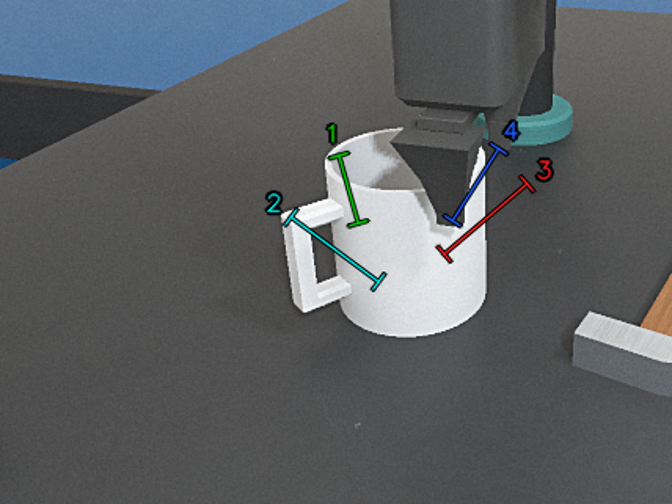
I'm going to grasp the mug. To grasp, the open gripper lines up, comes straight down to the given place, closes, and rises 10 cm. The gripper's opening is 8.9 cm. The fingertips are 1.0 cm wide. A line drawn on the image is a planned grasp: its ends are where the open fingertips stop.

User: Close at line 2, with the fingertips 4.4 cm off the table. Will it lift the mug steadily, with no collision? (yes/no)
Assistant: yes
